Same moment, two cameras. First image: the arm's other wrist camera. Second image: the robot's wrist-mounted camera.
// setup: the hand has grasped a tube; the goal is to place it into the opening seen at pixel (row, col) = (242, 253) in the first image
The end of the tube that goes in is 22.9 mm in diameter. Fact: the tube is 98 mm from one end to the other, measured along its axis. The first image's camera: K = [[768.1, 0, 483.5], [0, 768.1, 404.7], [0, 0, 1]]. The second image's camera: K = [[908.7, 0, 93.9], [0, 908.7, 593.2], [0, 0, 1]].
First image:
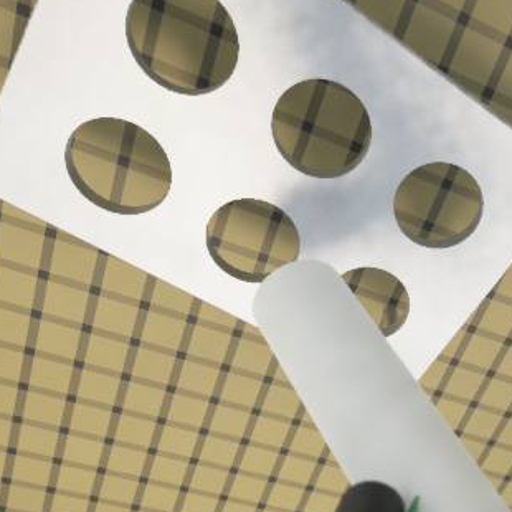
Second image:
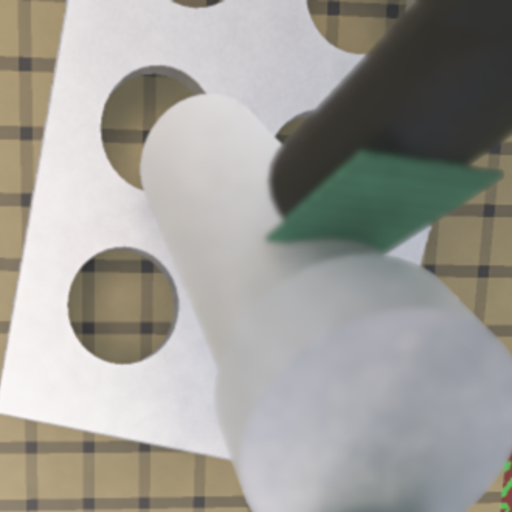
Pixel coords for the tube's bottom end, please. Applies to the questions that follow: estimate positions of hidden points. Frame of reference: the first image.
[297, 297]
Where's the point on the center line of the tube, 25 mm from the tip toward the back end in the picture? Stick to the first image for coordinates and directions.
[340, 363]
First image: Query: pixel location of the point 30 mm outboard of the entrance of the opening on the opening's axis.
[241, 296]
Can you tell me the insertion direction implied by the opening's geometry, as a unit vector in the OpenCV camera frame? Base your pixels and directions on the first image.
[-0.15, -0.59, 0.79]
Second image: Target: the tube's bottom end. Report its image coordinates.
[203, 164]
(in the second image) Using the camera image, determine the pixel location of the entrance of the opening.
[158, 130]
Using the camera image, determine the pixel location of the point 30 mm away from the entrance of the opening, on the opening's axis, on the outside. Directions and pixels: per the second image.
[191, 85]
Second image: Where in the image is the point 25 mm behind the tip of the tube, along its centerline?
[230, 207]
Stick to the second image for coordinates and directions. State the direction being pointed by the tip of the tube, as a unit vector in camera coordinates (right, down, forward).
[-0.08, -0.64, 0.76]
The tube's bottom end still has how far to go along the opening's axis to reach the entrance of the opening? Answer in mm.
27.6 mm
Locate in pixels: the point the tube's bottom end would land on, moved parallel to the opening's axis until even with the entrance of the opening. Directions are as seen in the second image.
[172, 193]
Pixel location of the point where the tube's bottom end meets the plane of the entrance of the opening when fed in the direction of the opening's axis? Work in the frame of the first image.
[301, 248]
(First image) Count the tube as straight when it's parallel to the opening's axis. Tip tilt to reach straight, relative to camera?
6° away from the camera.
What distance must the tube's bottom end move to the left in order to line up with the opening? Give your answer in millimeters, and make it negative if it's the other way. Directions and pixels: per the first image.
12.4
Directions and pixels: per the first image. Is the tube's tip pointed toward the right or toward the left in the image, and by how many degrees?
Toward the left, 26°
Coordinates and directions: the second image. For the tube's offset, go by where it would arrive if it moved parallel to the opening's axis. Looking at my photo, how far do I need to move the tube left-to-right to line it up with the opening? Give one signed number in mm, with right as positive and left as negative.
-3.0 mm
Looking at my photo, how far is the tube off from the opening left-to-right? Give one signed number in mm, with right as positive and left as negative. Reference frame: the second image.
+3.0 mm
